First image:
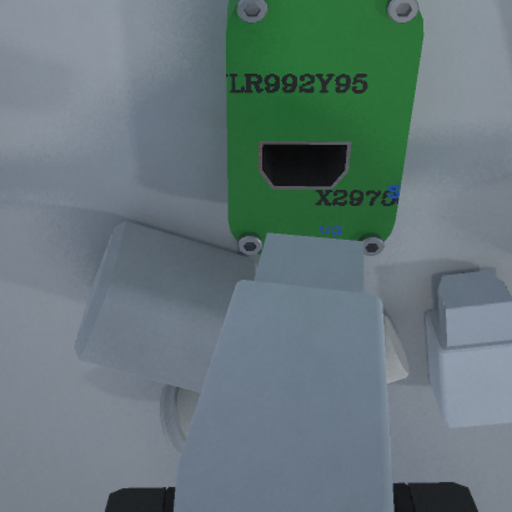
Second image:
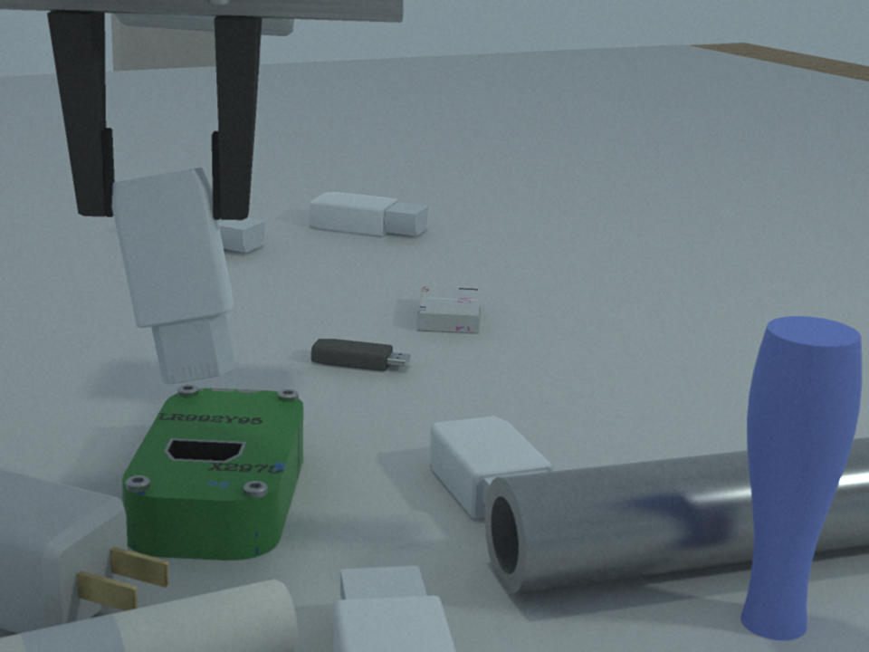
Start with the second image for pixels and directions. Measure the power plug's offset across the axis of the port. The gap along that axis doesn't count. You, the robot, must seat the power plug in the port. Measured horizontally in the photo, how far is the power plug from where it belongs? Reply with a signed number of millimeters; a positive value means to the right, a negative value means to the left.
-1.0 mm
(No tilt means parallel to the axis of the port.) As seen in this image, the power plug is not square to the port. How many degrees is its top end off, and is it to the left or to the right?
10 degrees, to the left
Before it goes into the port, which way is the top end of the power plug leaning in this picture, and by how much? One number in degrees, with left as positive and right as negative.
10°
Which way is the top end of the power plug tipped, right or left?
It's tipped left.
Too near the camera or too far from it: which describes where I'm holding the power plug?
Too near the camera.
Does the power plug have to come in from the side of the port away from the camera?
No
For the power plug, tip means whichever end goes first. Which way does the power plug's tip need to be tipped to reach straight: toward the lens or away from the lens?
Away from the lens, by 13°.
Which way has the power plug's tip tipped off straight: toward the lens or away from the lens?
Toward the lens, by 13°.
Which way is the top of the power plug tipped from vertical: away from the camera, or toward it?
away
